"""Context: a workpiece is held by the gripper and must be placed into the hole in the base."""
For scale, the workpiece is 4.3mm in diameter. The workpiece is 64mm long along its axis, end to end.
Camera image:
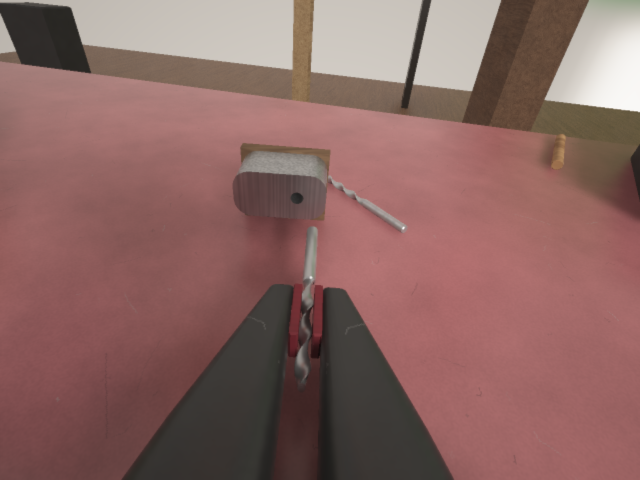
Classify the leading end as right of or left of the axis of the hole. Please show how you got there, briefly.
Leading end at (312, 230), hole at (296, 198)
Gap along the axis ≈ 11.2 mm
Pushed straight in, it lands at (313, 214)
Its miss has a component of 18.4 px right
Scale that way ≈ 2.46 px/mm
Offset = 18.4 / 2.46 = 7.5 mm
Answer: right

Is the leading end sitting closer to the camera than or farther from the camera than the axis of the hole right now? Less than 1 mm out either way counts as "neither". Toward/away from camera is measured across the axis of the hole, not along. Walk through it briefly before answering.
Leading end at (312, 230), hole at (296, 198)
Gap along the axis ≈ 11.2 mm
Pushed straight in, it lands at (313, 214)
Its miss has a component of 14.5 px farther from the camera
Scale that way ≈ 2.11 px/mm
Offset = 14.5 / 2.11 = 6.9 mm
Answer: farther
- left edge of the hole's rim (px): (290, 197)
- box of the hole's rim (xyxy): [290, 192, 303, 203]
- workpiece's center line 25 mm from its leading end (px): (309, 274)
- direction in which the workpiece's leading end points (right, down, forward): [0.02, -0.60, 0.80]
